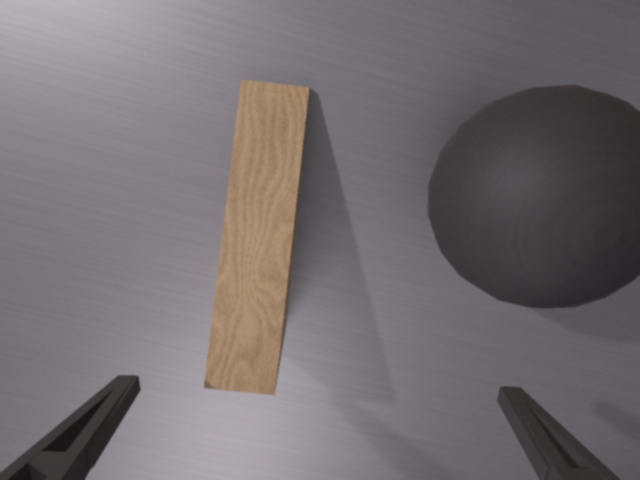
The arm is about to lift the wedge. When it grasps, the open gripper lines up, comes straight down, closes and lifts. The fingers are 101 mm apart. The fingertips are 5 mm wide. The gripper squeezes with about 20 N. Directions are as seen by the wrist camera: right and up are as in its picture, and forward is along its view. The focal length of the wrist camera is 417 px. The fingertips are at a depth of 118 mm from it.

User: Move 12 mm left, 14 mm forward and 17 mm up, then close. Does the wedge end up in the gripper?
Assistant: No
